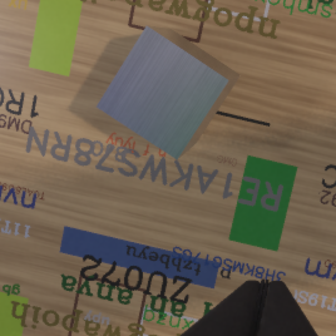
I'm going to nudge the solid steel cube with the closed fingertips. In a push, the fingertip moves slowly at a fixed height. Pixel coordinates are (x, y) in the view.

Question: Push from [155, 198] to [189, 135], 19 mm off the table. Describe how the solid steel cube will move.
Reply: It slides, and turns counterclockwise by about 25° (seen from above).
